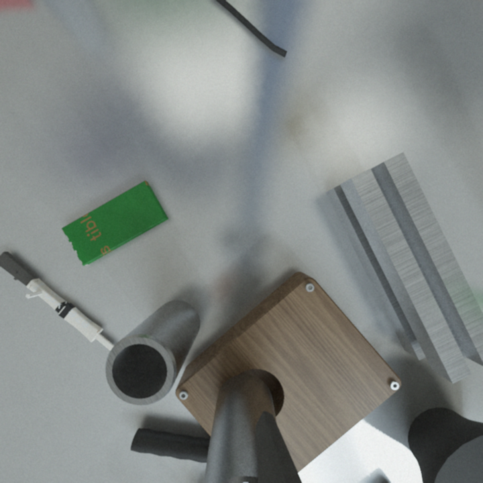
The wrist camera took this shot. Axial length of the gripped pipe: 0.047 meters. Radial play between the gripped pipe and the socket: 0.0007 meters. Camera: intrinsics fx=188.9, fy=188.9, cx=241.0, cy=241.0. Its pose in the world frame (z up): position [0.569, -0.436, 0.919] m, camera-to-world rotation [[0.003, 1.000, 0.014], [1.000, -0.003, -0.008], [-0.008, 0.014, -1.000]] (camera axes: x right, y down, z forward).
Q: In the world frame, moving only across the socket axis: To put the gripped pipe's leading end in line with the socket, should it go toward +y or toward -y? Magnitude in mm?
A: 6.7 mm +y
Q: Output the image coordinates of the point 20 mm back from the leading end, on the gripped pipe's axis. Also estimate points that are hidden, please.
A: x=245, y=438
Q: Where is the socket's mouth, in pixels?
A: x=255, y=396
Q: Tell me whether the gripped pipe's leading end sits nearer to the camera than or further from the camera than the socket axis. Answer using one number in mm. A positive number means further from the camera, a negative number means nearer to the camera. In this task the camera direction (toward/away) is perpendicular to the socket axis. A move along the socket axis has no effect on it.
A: 0.5
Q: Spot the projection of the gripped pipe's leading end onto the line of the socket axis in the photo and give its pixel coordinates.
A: x=256, y=400
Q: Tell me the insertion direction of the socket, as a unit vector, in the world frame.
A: [0.00, 0.00, -1.00]
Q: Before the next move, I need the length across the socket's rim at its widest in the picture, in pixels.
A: 57
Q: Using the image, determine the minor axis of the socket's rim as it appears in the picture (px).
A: 56
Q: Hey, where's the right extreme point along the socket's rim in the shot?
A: x=284, y=395
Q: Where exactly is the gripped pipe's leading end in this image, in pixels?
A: x=244, y=401
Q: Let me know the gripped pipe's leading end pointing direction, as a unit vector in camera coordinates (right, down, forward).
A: [0.00, -0.01, 1.00]
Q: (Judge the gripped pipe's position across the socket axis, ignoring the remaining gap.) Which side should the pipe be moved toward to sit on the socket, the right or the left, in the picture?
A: right
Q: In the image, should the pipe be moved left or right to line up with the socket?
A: Right
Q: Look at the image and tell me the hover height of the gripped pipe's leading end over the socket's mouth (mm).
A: 2.6
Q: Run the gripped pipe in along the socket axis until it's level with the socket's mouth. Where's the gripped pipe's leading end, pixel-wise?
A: x=244, y=398
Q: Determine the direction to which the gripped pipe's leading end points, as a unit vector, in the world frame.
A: [0.00, 0.00, -1.00]
